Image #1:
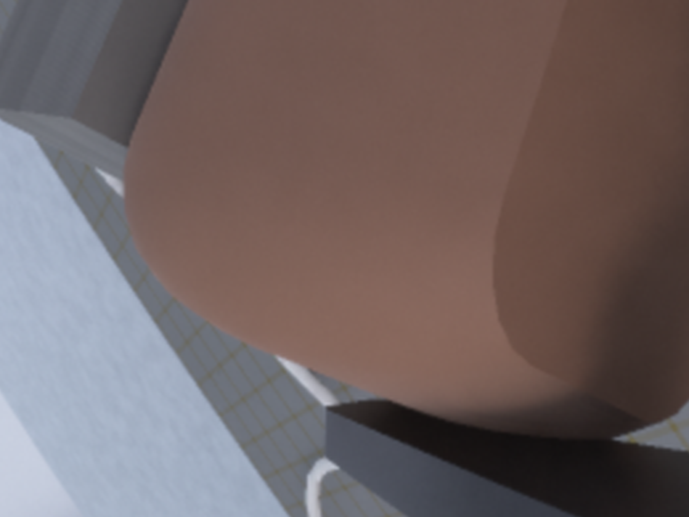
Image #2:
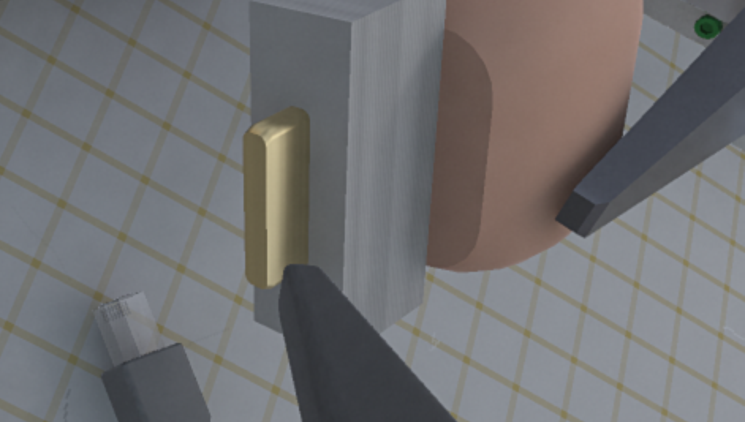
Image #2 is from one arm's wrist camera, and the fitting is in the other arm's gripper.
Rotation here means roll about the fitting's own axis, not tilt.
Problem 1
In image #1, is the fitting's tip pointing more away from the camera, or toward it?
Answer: Away
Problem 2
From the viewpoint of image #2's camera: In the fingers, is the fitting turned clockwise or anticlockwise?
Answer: Anticlockwise
